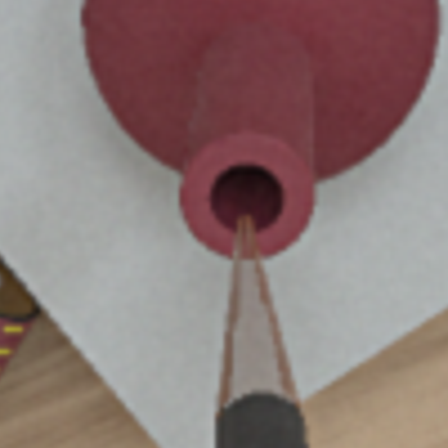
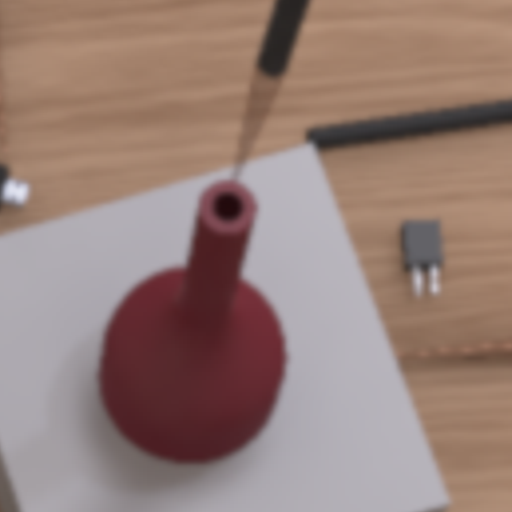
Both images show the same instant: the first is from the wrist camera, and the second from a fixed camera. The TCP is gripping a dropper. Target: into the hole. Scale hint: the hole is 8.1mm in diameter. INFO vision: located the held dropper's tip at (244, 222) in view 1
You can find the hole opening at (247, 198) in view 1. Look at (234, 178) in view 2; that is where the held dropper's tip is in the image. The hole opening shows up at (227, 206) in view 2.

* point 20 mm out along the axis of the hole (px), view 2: (236, 166)
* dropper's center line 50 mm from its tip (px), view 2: (269, 72)
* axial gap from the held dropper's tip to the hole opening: 11.9 mm
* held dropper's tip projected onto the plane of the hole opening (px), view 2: (229, 202)
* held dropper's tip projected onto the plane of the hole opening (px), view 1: (247, 187)
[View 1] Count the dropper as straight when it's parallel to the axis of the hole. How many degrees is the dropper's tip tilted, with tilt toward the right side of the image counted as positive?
-3°
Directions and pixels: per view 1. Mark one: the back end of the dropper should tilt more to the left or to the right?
left
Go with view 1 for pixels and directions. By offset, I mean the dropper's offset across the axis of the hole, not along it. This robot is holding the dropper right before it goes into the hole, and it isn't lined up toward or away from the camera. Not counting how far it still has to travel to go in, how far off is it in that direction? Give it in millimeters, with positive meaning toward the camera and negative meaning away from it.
+1.2 mm
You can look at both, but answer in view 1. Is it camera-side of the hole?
Yes.
